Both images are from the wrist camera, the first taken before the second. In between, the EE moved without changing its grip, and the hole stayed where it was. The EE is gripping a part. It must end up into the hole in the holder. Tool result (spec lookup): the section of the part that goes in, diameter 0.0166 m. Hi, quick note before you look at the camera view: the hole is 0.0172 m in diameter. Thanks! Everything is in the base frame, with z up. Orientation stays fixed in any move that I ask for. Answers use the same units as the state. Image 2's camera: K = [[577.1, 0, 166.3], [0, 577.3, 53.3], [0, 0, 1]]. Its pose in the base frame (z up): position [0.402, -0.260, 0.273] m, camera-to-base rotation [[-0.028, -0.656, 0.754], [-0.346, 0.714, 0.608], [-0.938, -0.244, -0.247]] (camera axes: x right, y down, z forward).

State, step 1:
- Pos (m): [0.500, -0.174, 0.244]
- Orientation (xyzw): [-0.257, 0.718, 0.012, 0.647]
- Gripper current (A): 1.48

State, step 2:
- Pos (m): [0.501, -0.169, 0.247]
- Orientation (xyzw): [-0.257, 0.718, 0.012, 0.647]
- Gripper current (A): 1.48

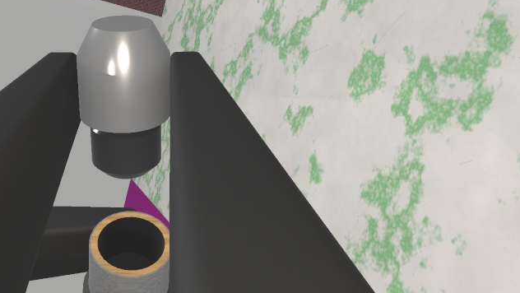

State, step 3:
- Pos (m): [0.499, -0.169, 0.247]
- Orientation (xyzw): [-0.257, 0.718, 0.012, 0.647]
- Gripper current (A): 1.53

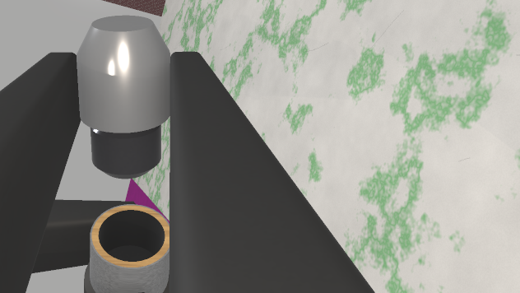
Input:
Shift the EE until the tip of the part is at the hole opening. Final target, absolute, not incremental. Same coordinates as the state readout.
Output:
[0.494, -0.148, 0.239]

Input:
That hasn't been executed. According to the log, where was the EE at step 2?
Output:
[0.501, -0.169, 0.247]
